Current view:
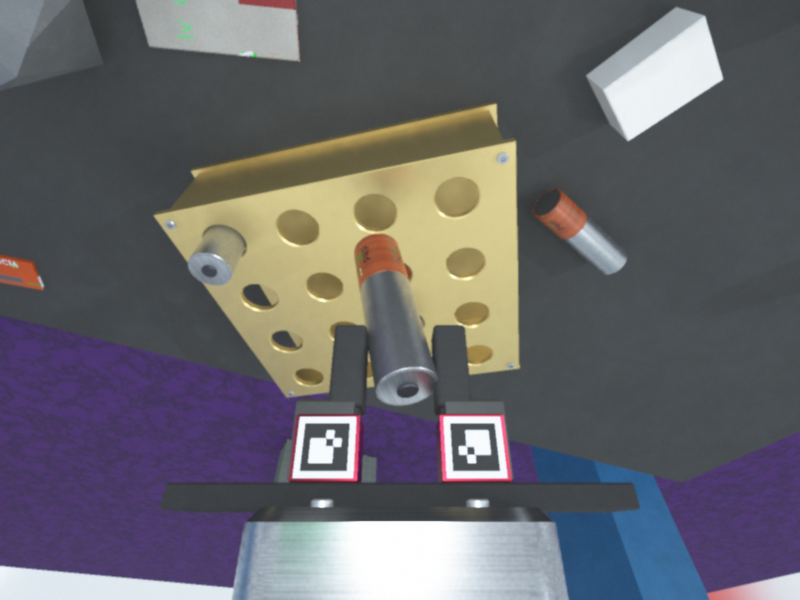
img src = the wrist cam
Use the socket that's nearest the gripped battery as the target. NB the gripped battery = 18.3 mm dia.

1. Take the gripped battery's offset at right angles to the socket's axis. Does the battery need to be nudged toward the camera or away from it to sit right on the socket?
Toward it
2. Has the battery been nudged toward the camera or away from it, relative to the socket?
Away from it
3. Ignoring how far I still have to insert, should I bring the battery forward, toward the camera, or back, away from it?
I should bring it forward.
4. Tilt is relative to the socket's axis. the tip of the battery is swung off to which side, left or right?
left
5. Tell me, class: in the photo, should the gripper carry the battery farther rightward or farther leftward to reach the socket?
It should carry it farther leftward.
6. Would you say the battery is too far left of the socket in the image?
No
